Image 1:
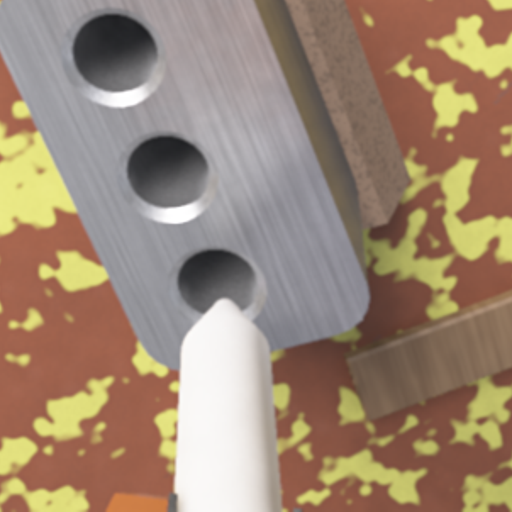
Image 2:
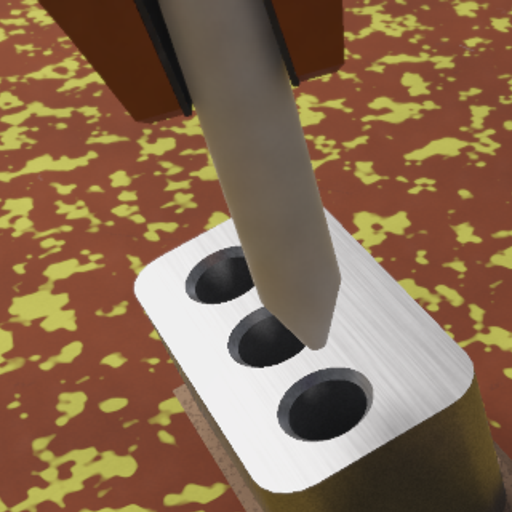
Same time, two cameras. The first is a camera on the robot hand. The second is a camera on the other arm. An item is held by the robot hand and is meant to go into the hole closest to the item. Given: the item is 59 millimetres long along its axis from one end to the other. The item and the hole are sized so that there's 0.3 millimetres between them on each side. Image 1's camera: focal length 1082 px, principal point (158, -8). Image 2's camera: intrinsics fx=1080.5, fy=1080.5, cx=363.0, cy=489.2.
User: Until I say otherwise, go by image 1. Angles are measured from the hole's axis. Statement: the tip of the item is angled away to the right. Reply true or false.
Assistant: false

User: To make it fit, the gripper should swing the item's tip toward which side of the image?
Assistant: Right

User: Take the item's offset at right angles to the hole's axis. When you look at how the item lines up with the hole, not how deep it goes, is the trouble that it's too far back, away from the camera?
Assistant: No

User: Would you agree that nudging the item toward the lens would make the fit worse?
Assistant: Yes

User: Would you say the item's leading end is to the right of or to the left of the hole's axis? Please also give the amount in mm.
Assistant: Right, 1.5 mm

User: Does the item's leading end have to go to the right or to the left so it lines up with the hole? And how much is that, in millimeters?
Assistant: Left, 1.5 mm

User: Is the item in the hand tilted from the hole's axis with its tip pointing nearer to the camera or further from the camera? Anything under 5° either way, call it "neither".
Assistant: neither
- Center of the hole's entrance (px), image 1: (216, 289)
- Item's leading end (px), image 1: (225, 307)
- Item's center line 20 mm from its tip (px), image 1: (226, 399)
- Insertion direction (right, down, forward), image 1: [0.12, -0.34, 0.93]
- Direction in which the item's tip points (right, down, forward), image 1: [0.05, -0.31, 0.95]
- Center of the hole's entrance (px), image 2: (324, 403)
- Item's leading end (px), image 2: (317, 343)
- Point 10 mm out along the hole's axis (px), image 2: (305, 357)
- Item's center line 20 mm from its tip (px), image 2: (283, 230)
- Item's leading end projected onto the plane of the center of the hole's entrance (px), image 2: (334, 385)
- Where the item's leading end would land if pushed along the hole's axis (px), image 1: (228, 271)

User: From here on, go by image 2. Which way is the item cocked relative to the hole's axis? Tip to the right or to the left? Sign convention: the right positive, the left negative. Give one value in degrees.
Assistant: -4
